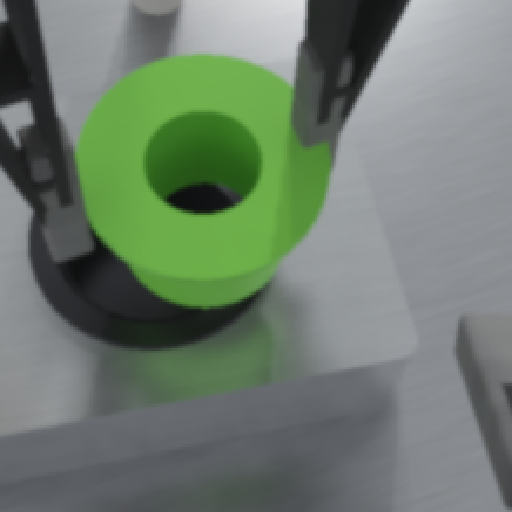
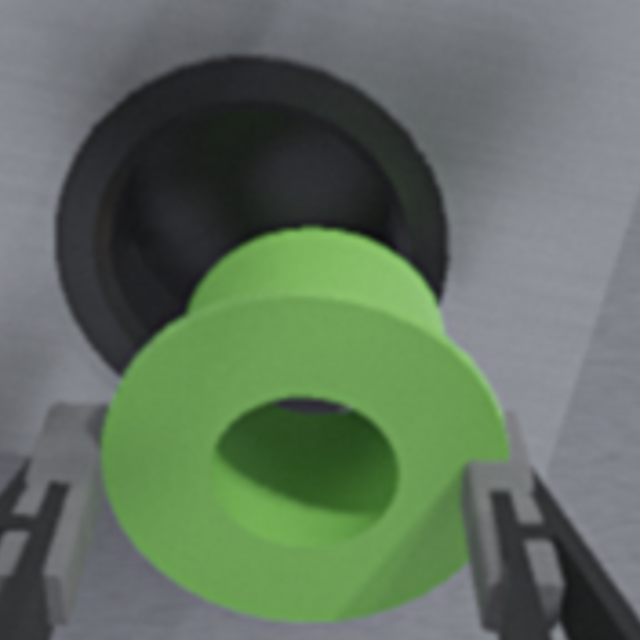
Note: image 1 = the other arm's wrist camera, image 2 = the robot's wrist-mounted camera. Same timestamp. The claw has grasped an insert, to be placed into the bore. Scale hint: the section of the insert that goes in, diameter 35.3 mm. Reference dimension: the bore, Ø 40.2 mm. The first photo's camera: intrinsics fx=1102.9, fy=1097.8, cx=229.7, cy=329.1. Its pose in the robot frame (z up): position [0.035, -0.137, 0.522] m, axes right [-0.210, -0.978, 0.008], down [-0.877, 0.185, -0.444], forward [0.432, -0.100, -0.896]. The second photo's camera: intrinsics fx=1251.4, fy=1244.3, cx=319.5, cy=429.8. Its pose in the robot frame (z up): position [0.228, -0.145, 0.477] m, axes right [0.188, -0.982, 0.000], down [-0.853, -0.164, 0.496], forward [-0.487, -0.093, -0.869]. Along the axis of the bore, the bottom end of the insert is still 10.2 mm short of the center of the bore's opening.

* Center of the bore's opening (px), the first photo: (153, 234)
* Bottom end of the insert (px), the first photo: (204, 229)
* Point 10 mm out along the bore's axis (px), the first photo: (150, 209)
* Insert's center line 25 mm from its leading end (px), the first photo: (203, 171)
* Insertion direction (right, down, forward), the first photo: [-0.01, 0.44, 0.90]
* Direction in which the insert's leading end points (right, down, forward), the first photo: [-0.01, 0.35, 0.94]
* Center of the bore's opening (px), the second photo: (252, 257)
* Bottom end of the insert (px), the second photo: (314, 347)
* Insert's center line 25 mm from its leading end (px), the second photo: (306, 455)
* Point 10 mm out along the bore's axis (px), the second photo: (248, 285)
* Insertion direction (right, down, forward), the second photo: [0.00, -0.50, 0.87]
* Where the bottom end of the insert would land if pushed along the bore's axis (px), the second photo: (314, 316)
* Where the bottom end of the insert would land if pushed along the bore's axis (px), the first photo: (205, 253)
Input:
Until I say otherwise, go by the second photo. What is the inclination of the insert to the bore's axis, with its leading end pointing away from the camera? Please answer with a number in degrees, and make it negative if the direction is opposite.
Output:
-5.5
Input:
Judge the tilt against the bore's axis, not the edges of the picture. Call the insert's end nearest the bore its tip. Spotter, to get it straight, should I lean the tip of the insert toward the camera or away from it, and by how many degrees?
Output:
Away from the camera, 5.5°
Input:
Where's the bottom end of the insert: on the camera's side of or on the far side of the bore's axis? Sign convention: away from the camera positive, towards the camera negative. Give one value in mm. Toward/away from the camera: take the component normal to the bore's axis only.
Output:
8.4
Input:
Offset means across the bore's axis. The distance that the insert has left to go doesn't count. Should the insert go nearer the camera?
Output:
Yes
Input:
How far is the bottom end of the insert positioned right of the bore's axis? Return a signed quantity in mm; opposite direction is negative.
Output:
9.3
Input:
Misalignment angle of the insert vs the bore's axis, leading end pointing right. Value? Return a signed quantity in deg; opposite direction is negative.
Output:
1.6
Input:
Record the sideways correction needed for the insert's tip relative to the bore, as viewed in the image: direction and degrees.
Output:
Left, 1.6°
